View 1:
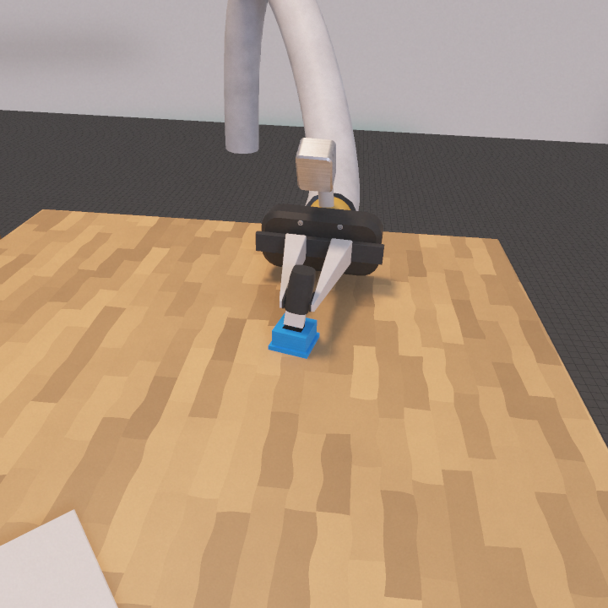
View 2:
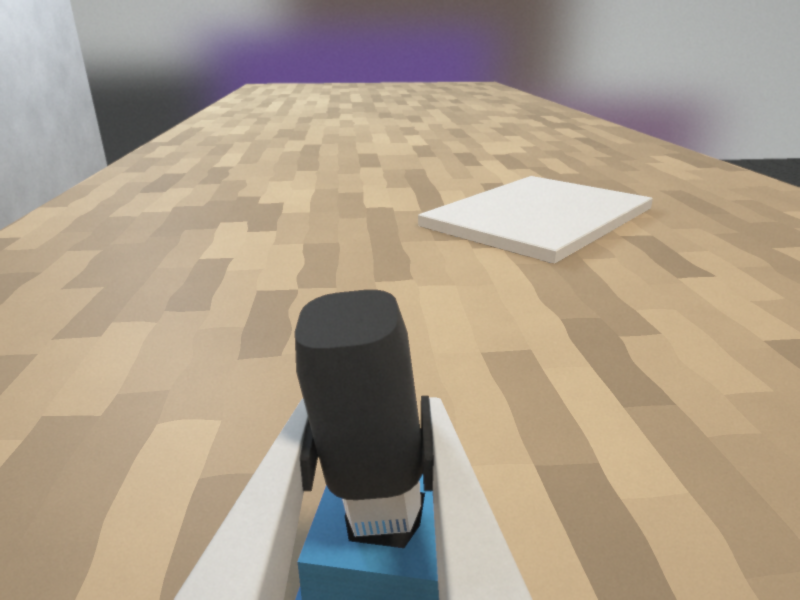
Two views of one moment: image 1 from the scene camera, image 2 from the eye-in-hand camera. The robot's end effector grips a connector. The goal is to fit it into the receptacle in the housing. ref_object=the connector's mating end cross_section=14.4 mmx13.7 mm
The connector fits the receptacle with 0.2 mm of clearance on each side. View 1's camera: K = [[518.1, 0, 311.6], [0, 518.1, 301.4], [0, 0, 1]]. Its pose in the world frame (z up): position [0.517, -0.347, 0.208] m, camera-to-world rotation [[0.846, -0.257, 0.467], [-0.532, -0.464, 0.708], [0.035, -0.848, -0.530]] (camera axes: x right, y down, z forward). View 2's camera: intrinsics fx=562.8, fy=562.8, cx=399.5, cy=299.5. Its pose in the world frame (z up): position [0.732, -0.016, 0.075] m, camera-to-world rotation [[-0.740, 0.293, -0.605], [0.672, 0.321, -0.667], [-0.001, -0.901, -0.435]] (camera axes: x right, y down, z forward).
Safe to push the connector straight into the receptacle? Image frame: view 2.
No. Tilt the connector's back end 7° right and 5° away from the camera, pivoting on its tip. Twist it 9° clockwise, as seen from its back end. Then push it straight in.

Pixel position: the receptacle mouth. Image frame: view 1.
(294, 325)

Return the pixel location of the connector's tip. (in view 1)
(294, 322)

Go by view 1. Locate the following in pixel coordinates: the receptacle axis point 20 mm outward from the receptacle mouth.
(295, 302)

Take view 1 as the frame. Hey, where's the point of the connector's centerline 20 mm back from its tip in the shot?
(298, 298)

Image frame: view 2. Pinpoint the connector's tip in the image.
(383, 503)

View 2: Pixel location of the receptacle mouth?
(383, 515)

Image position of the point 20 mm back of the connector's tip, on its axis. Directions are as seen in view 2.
(368, 426)

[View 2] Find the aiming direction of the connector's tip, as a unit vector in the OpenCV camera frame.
[0.12, 0.86, 0.51]

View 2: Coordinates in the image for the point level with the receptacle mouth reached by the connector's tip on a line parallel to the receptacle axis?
(383, 514)

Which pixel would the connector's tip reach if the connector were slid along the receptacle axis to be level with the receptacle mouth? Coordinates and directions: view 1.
(294, 325)

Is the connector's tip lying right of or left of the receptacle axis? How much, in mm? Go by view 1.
0.1 mm left

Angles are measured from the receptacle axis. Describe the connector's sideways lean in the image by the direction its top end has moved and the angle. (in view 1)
Right, 7°

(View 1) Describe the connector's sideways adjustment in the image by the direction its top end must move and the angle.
Left, 7°
